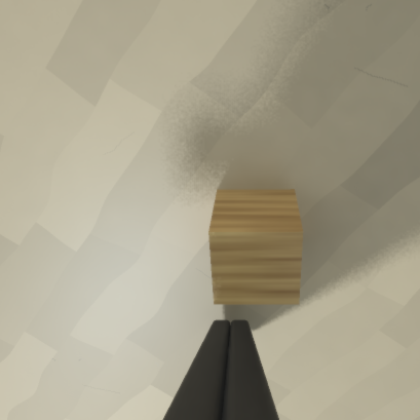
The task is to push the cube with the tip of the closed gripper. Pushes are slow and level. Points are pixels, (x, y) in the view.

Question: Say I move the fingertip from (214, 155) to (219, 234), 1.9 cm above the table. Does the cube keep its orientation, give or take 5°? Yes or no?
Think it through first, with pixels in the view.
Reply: In the view, it goes mostly down.
The center of mass is at (256, 244). Projected to the push's height, it's at (256, 255).
The push's line passes left of the center of mass.
Pushing down, left of the center of mass, turns it counterclockwise.
Answer: No
